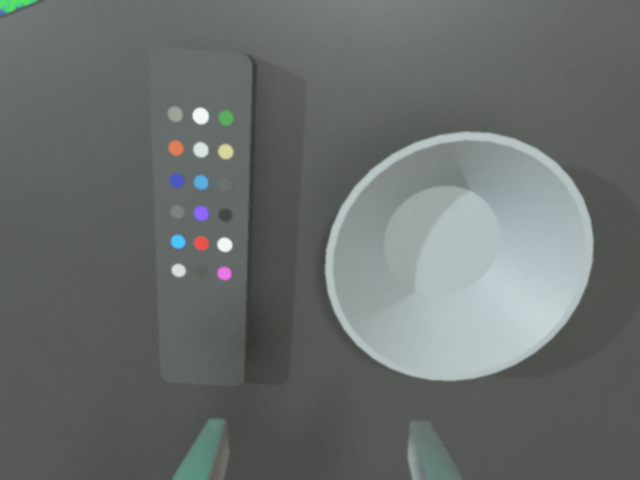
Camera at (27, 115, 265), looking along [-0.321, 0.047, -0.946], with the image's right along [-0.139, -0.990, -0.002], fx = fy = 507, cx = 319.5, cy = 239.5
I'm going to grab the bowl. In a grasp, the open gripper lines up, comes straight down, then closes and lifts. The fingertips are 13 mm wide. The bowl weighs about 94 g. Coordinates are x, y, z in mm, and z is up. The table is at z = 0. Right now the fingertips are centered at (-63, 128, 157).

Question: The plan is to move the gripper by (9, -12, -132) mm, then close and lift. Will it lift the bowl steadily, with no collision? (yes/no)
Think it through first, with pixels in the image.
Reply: Open fingertips: (294, 235) and (388, 236)
Their height above the table: 25 mm
Way in: clear.
The fingers overlap it by 14 mm from their tips.
Width at the pads: 17 mm
Once gripped, the pads press on it about 20° from head-on.
Weight: about 94 g
Center of mass: (447, 250), 57 mm horizontally from the middle of where it's gripped
That's more twist than the pads can resist.
Answer: no

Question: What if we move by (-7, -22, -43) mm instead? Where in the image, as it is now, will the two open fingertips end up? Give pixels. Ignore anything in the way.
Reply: (317, 358) and (454, 359)

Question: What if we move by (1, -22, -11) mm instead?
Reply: (310, 397) and (480, 398)
